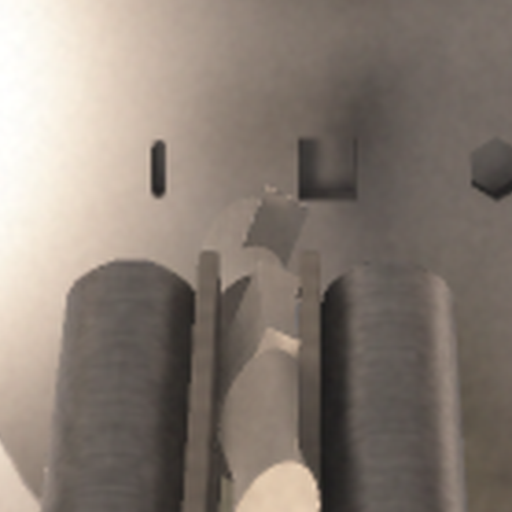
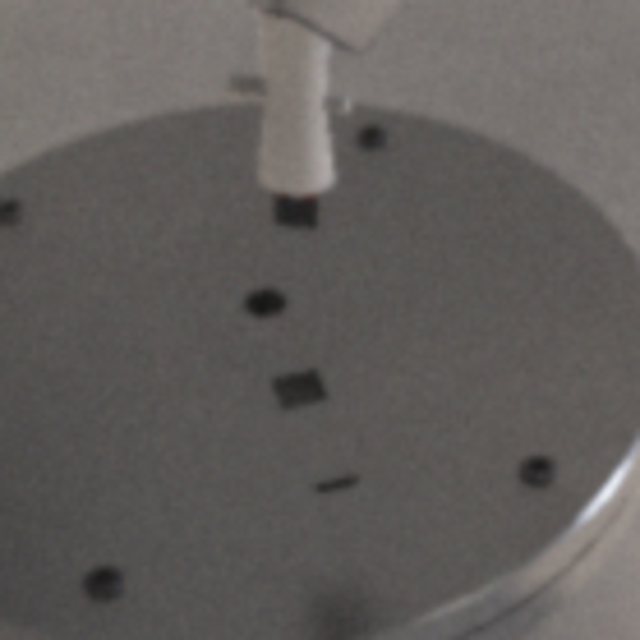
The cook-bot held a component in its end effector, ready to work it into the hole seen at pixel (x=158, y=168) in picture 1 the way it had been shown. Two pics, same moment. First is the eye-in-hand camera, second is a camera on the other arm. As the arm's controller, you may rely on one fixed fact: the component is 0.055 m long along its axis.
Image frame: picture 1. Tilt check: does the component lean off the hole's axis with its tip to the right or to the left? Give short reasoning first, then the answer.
Tip at (244,227)
50 mm back along its center line: (268,492)
If it were straight, that would be at (207,396)
The difference has a component of 61.4 px to the right
At about 18.87 px/mm, that's 61.4 / 18.87 = 3.3 mm
Its back end leans asin(3.3 / 50) = 4° that way, so its tip points to the left
Answer: left
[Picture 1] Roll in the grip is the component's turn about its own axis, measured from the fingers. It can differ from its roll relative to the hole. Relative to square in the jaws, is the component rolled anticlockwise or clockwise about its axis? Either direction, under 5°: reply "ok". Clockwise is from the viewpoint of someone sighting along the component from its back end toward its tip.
clockwise
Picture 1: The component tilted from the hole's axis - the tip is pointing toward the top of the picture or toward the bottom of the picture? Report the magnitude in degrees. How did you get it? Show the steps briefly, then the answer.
Tip at (244,227)
50 mm back along its center line: (268,492)
If it were straight, that would be at (207,396)
The difference has a component of 98.2 px toward the bottom of the picture
At about 21.04 px/mm, that's 98.2 / 21.04 = 4.7 mm
Its back end leans asin(4.7 / 50) = 5° that way, so its tip points toward the top of the picture
Answer: up, 5°
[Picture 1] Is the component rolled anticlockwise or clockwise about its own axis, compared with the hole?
clockwise
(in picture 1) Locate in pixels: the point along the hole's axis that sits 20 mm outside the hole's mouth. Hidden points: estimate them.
(139,205)
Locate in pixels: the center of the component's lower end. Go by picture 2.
(296,225)
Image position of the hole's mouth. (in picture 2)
(336,484)
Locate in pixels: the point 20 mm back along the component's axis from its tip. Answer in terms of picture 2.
(294,46)
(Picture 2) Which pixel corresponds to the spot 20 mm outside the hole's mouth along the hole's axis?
(323,344)
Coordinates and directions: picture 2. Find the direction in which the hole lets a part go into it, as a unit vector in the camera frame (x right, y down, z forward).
[-0.01, 0.74, 0.68]
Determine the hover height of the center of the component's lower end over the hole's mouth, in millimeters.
28.2 mm
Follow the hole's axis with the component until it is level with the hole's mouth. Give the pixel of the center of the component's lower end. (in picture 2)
(317,427)
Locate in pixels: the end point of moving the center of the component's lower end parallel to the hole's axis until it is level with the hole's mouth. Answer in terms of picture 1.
(256,172)
